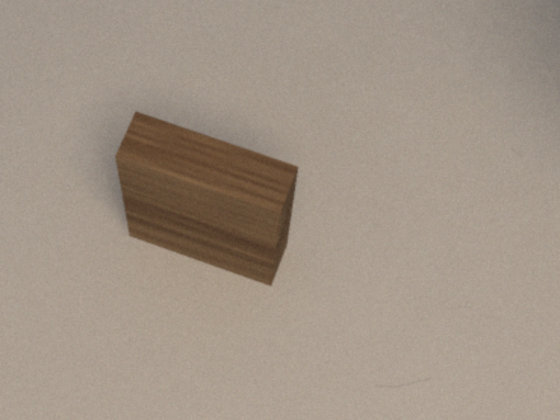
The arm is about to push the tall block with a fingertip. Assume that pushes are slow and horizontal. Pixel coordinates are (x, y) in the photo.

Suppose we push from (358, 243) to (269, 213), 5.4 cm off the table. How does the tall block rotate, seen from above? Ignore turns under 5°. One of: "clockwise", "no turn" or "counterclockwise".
no turn
